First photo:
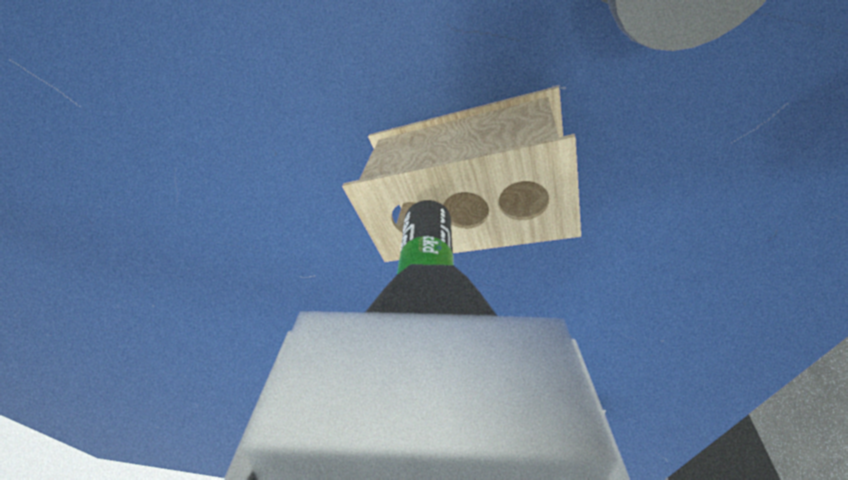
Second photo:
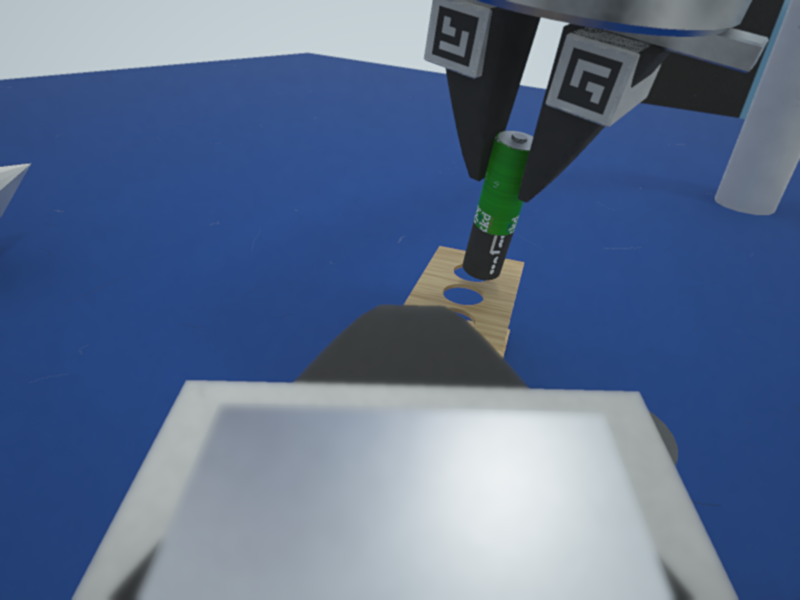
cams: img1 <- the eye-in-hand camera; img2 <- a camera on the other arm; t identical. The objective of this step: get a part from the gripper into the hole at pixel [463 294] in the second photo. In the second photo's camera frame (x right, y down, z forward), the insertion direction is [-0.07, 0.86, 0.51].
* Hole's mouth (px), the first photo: (465, 211)
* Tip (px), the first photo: (428, 219)
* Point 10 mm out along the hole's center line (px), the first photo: (463, 232)
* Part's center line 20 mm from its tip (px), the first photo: (426, 259)
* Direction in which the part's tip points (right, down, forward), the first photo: [0.03, -0.57, 0.82]
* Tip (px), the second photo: (481, 268)
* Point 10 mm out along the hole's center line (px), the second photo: (467, 269)
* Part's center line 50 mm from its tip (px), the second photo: (518, 140)
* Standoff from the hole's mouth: 5.9 mm
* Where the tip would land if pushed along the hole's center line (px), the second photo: (478, 282)
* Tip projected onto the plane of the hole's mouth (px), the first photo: (430, 207)

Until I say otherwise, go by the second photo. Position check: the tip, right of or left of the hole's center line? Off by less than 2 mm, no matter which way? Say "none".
Right

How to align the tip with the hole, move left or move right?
Left

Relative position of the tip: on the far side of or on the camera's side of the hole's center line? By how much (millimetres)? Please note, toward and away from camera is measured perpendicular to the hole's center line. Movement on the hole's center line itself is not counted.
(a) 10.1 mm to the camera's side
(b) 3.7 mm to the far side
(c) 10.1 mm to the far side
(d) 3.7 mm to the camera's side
c

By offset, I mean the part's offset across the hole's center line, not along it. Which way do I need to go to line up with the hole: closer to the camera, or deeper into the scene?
Closer to the camera.

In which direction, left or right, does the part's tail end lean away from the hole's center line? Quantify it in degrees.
Right, 5°

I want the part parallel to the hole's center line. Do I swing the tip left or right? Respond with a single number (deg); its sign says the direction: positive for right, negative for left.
5

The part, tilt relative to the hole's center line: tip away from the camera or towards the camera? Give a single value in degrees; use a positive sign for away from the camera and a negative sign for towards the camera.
9

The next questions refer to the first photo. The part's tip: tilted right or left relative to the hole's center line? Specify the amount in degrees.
Left, 6°
